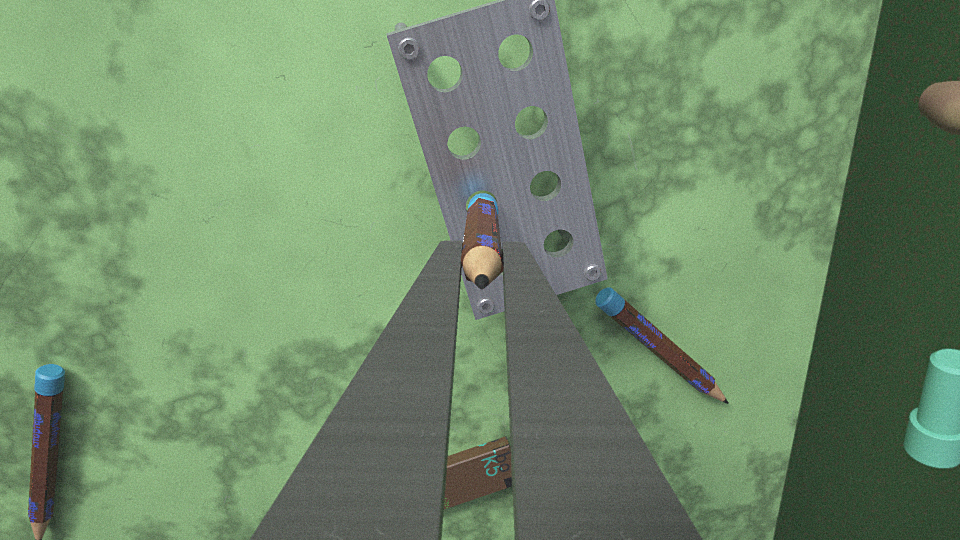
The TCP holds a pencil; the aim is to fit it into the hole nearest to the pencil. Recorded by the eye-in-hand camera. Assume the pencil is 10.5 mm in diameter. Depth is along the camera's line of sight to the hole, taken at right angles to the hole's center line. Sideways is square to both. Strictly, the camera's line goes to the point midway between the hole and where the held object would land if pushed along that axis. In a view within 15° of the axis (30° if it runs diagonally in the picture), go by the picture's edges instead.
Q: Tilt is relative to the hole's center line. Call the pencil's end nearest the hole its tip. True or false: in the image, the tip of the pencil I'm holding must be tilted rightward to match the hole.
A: False
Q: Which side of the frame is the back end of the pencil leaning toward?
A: Left
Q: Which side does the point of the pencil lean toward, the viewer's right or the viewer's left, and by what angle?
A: The viewer's right, 3.8°
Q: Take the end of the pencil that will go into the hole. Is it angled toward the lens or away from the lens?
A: Away from the lens
